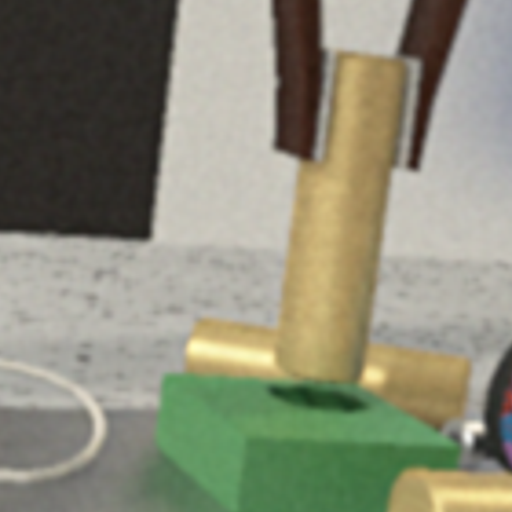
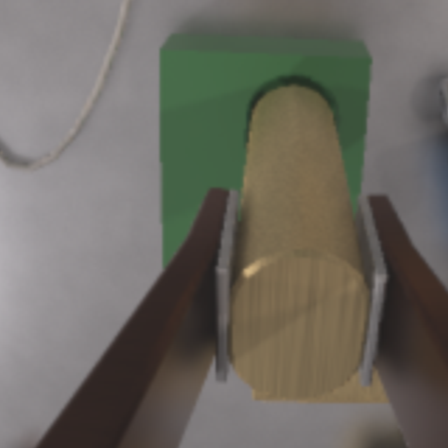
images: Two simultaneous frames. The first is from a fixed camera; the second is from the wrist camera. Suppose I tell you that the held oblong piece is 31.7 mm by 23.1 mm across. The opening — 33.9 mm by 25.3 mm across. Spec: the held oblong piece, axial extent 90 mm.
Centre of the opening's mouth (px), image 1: (316, 397)
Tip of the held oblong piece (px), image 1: (317, 372)
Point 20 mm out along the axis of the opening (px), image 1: (326, 328)
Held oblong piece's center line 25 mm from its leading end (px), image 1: (329, 285)
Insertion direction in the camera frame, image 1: [-0.12, 0.98, 0.17]
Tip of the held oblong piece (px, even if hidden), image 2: (291, 138)
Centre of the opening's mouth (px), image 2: (292, 132)
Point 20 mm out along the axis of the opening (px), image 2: (293, 158)
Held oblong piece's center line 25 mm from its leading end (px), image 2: (292, 174)
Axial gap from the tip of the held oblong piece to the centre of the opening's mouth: 7.2 mm
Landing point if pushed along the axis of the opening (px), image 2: (291, 129)
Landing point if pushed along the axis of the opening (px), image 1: (314, 396)
